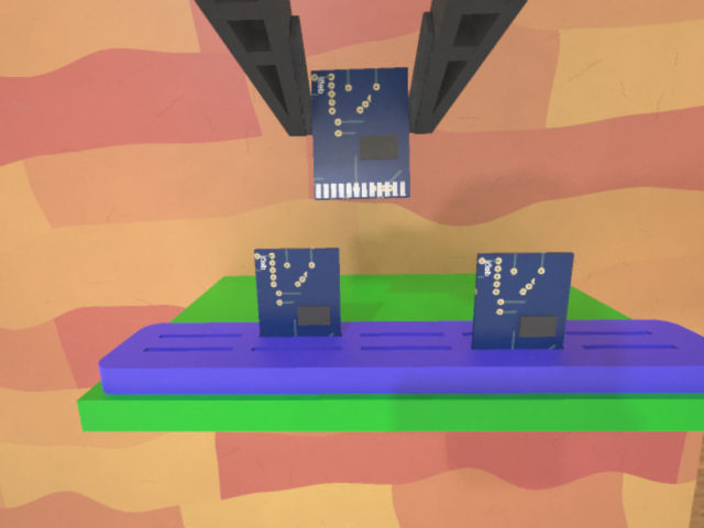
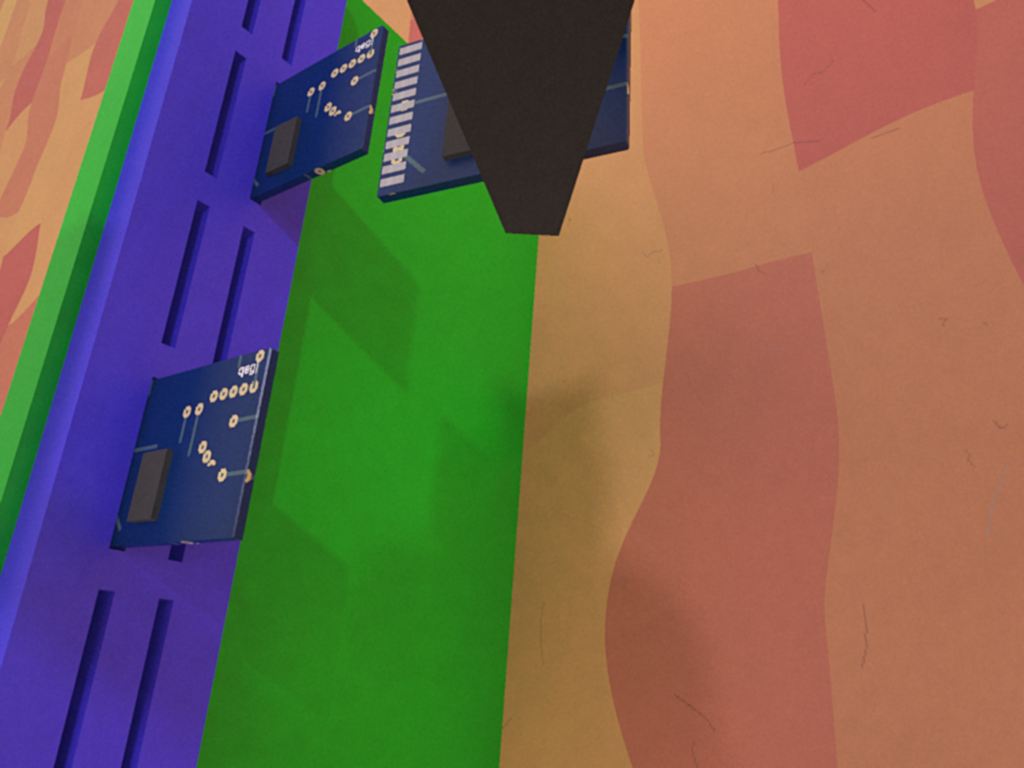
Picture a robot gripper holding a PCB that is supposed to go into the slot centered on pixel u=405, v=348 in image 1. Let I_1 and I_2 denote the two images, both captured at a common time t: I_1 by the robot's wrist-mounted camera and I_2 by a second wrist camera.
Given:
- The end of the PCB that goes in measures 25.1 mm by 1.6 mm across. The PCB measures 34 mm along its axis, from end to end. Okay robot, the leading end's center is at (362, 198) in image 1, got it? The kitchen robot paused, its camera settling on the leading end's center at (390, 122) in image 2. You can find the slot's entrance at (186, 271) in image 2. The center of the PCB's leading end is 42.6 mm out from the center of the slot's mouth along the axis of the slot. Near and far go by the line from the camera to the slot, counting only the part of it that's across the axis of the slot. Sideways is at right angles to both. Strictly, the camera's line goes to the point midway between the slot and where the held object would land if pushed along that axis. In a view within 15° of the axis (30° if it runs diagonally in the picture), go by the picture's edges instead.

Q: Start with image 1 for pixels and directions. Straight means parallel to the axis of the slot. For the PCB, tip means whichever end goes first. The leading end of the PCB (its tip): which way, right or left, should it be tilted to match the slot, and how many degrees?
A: Left, 2°
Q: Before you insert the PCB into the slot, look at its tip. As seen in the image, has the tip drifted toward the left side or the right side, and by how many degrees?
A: The right side, 2 degrees
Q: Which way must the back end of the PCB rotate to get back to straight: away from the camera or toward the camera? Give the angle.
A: Toward the camera, 12°
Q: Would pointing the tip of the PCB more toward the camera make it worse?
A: Yes
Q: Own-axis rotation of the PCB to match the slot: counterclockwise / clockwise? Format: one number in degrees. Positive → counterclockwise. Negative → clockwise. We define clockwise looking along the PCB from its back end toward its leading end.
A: 0
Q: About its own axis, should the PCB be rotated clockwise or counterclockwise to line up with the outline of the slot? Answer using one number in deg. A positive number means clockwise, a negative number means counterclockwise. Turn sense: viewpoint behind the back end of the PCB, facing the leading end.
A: 0
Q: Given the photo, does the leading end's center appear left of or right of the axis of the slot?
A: left
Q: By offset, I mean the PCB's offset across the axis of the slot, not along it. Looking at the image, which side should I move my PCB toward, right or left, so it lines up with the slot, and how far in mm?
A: Right, 12.2 mm
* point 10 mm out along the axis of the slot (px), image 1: (406, 315)
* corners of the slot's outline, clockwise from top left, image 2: (197, 199), (210, 206), (175, 348), (161, 343)
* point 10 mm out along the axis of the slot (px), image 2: (224, 256)
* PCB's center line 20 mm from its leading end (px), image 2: (525, 86)
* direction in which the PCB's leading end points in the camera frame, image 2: [-0.91, 0.09, 0.40]
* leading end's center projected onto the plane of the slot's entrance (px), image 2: (205, 208)
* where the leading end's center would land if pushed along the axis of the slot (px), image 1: (363, 347)
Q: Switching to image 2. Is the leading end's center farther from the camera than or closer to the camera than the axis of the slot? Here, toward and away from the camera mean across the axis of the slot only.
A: farther
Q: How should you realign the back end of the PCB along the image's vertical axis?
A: Tilt it up
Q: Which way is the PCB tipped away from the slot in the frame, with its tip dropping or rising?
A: rising
